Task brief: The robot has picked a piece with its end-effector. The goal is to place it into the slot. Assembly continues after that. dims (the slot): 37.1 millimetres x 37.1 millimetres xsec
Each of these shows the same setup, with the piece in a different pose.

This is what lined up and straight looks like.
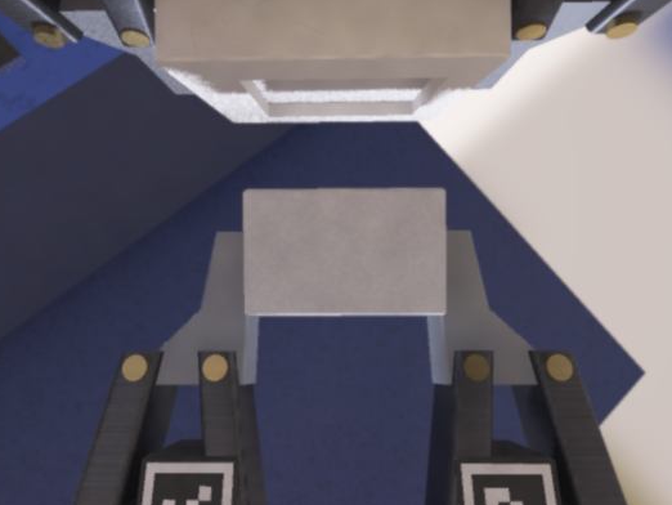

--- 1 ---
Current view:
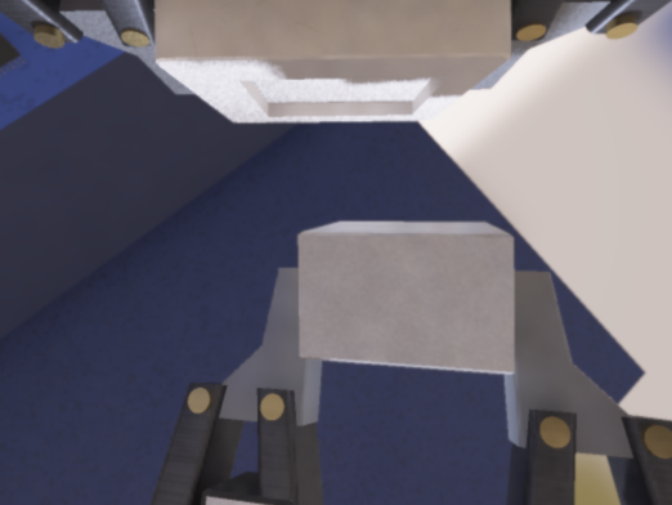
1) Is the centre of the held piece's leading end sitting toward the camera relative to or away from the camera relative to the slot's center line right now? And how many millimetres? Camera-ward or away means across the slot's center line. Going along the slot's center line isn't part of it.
Toward, 3.1 mm
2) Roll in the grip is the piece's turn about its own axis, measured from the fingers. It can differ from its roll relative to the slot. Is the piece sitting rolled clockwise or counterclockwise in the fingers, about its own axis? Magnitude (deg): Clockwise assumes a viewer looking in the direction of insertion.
0°
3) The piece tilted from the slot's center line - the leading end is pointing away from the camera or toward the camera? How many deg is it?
0°

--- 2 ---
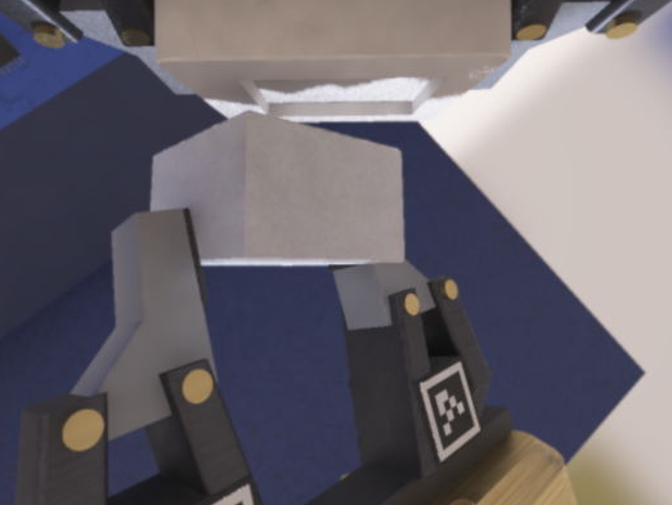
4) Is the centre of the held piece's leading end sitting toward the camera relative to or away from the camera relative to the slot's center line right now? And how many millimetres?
Toward, 5.7 mm
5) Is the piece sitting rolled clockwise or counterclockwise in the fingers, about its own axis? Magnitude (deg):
Clockwise, 1°
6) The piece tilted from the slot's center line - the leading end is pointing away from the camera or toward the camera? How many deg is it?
Away, 9°
